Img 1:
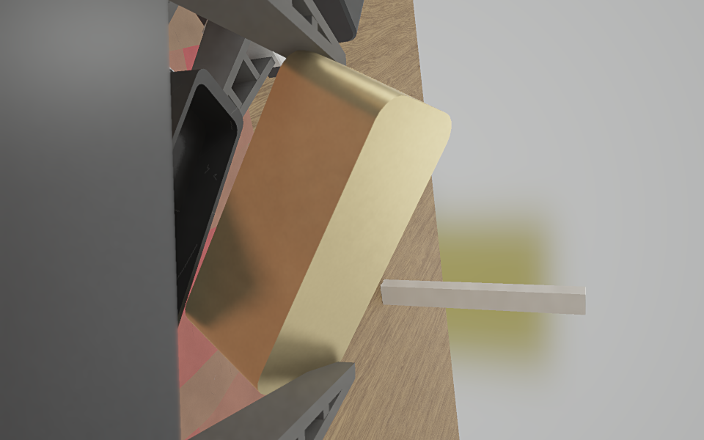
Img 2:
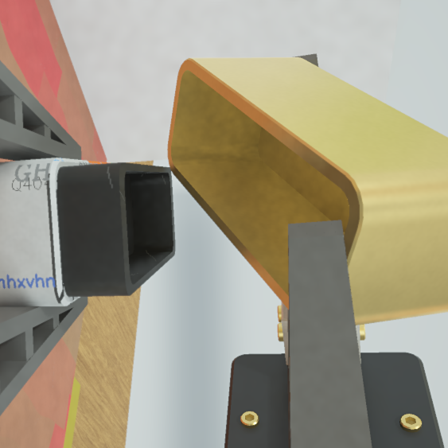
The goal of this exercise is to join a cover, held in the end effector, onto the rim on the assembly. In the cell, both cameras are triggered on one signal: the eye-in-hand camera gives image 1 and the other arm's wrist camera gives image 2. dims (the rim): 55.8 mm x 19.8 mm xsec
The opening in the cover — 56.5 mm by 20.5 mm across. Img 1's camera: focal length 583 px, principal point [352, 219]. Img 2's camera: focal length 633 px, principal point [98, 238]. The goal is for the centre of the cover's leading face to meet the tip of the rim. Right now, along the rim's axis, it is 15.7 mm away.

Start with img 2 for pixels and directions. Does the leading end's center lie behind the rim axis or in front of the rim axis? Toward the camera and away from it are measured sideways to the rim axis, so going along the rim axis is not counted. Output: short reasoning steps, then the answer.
Img 2: leading end at [238, 174], rim at [153, 218]
Img 1: leading end at [274, 197], rim at [187, 199]
Let g be the gap along the axis, d the offset away from img 2's camera, and s the offset downward in img 2
s ≈ -7.0 mm
In img 2 it looks 14.7 mm out along the axis: 0.99 g + 0.16 d = 14.7
In img 1 it looks -0.6 mm across the axis (down is positive): 0.86 d - 0.51 s = -0.6
Solving: g = 15.6 mm, d = -4.8 mm
Final answer: in front
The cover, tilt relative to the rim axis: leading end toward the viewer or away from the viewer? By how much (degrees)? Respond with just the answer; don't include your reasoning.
toward, 31°
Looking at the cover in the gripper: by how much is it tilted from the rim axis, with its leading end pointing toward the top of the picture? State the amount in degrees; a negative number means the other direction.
-1
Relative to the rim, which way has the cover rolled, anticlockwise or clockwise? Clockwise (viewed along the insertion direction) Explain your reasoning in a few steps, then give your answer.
Across its leading end, its midline runs from [224, 236] to [253, 104]
Matched to the rim, that would run from [241, 247] to [234, 100]
So it's rolled about 28° anticlockwise
Final answer: anticlockwise
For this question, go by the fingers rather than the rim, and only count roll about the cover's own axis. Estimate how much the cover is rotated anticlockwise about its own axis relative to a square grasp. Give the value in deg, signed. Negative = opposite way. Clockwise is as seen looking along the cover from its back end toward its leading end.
-5
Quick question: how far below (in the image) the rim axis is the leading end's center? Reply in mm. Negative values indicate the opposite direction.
-7.0
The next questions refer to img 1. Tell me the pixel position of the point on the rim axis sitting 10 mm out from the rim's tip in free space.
[228, 199]
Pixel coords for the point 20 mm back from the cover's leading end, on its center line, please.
[339, 243]
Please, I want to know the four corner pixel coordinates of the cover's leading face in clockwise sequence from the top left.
[289, 41], [367, 75], [263, 314], [176, 324]
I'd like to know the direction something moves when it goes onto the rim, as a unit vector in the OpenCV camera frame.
[-0.93, -0.02, 0.38]
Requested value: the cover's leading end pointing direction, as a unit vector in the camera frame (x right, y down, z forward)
[-0.70, -0.47, 0.54]
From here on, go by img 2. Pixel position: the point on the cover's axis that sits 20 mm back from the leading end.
[337, 168]
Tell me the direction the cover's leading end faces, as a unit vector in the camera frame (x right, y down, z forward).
[-0.96, 0.08, -0.28]
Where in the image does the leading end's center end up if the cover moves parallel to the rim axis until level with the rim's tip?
[147, 180]
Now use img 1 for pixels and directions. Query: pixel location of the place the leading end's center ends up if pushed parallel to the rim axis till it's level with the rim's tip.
[211, 196]
